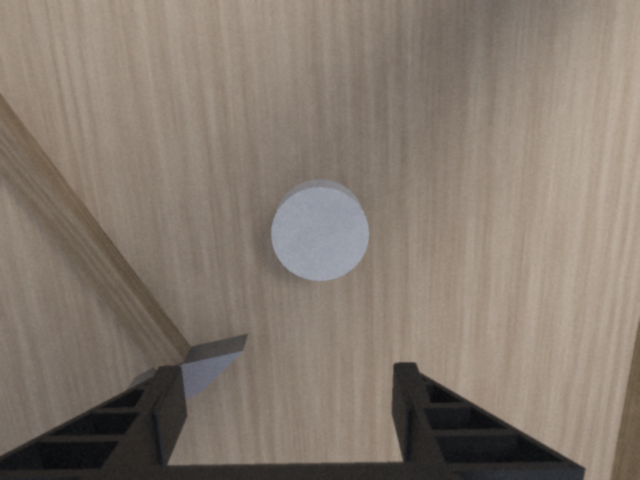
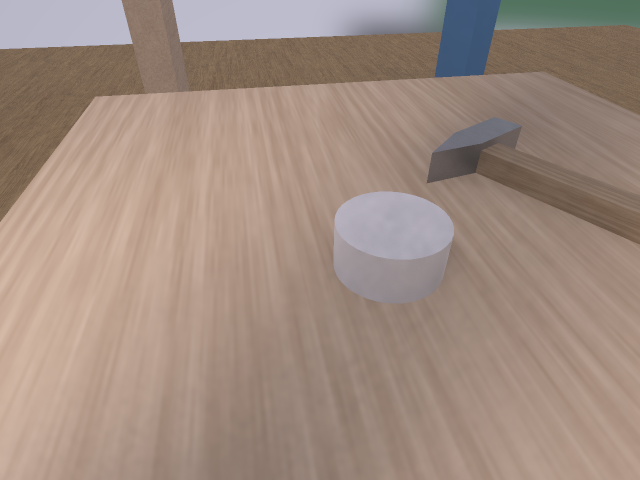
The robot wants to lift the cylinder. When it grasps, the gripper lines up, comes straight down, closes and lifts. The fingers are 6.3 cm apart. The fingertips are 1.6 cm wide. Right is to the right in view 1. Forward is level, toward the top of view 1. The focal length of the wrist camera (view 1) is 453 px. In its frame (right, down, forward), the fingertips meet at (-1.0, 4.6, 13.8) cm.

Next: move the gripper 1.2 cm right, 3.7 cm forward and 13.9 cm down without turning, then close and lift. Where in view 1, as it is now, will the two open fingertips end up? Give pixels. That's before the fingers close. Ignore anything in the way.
(268, 188) and (377, 186)

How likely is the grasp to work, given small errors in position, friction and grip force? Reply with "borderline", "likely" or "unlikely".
borderline
